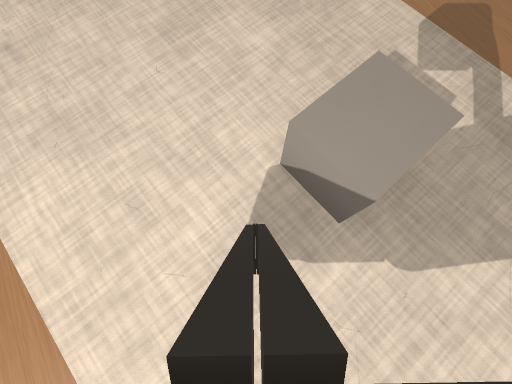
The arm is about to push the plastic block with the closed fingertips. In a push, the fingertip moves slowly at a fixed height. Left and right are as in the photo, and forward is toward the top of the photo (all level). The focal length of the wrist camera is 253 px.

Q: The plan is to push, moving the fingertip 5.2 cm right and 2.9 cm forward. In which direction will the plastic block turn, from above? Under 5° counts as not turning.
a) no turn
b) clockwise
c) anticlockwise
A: c

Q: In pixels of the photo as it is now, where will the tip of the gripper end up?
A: [333, 192]

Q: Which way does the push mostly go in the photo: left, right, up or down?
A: right
